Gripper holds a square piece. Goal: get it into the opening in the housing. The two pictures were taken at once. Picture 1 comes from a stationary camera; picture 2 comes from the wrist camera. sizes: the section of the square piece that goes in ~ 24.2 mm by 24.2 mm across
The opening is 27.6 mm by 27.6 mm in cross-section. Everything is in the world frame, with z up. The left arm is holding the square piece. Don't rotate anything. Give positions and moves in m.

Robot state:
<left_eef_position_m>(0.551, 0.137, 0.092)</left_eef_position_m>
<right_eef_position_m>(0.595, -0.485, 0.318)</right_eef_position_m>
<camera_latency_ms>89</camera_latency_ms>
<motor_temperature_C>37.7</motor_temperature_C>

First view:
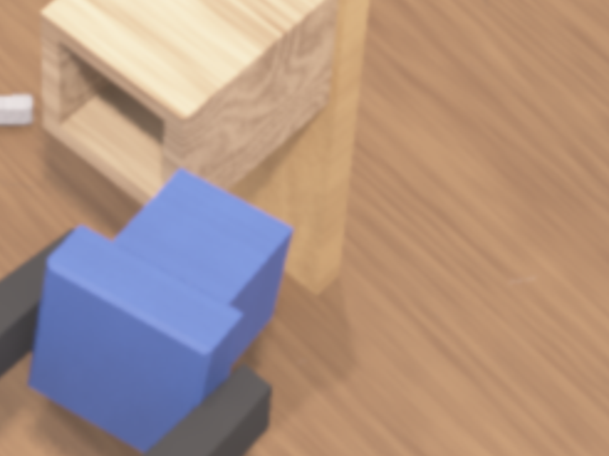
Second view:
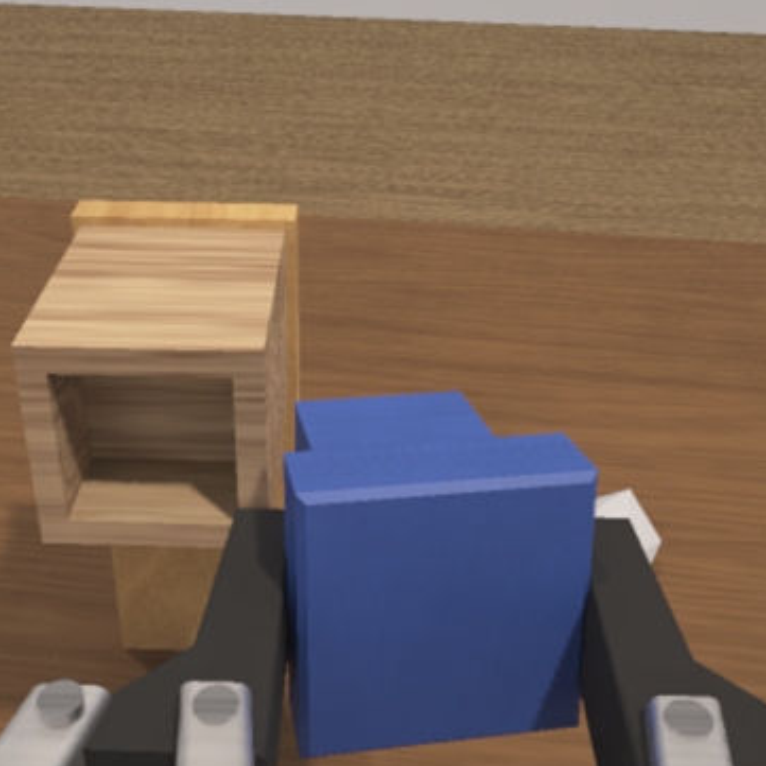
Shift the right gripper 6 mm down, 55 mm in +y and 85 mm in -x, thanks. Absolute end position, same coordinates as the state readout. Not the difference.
(0.510, -0.430, 0.312)
